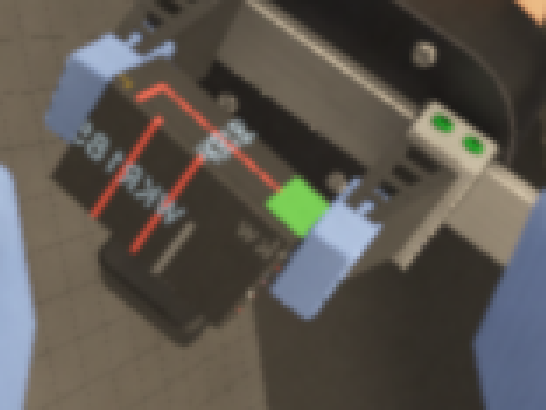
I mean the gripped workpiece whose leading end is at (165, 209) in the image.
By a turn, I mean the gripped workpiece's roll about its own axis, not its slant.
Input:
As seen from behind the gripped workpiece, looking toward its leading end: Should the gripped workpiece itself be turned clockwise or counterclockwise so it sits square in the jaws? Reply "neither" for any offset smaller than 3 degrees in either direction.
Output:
clockwise
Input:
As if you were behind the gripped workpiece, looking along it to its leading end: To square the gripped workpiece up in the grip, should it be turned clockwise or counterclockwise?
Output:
clockwise
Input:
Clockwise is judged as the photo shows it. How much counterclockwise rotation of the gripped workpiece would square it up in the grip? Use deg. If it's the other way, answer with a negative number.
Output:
6
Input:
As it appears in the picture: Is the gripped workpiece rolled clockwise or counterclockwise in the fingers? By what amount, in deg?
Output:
clockwise, 6 degrees
